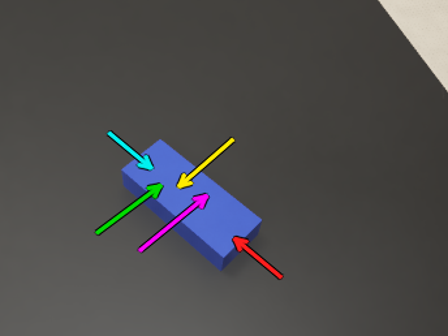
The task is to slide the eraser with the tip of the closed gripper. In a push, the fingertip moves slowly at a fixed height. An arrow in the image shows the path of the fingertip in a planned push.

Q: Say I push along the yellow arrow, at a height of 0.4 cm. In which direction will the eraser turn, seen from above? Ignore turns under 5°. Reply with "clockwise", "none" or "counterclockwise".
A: counterclockwise
